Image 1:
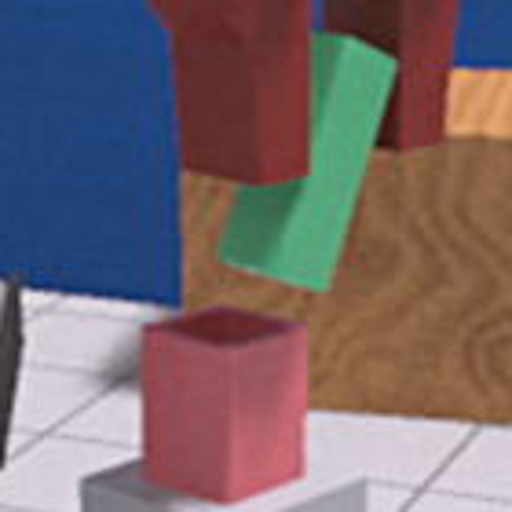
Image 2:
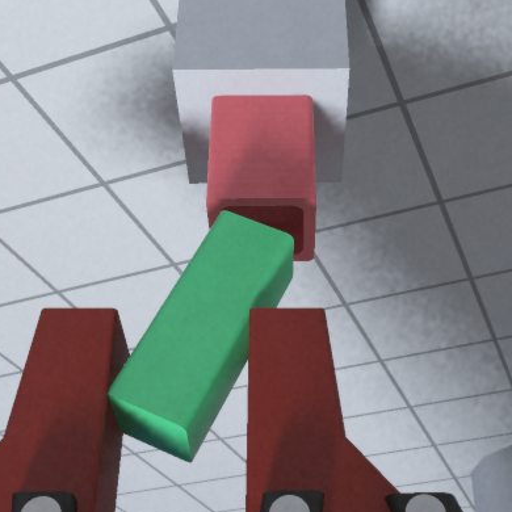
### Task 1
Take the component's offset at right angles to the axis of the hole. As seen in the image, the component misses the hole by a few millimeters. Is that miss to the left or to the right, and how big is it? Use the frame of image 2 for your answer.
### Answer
To the left, 0.7 mm
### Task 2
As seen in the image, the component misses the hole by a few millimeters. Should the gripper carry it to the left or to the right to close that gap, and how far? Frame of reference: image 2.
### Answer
To the right, 0.7 mm
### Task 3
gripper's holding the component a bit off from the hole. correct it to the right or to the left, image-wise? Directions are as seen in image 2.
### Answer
to the right
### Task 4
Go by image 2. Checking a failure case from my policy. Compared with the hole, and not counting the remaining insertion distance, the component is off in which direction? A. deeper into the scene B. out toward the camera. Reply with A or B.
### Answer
B
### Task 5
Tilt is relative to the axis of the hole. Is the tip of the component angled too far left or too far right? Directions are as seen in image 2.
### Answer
Too far right
